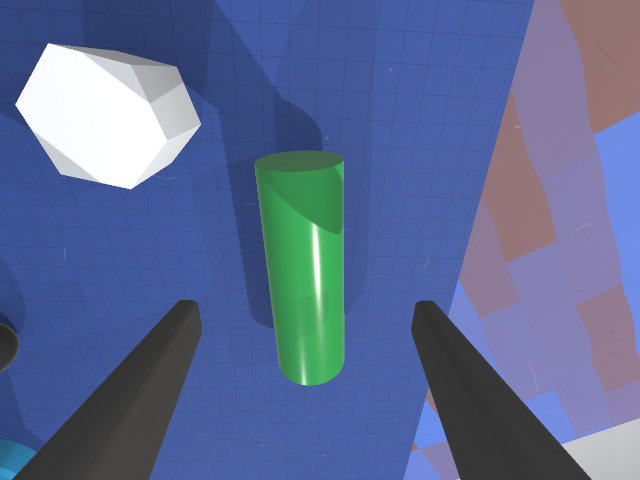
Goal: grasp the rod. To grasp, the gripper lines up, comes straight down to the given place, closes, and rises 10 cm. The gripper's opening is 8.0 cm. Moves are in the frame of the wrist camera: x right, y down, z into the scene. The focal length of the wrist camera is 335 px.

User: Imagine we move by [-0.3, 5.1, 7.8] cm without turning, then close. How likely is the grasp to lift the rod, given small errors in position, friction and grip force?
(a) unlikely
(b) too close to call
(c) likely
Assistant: a
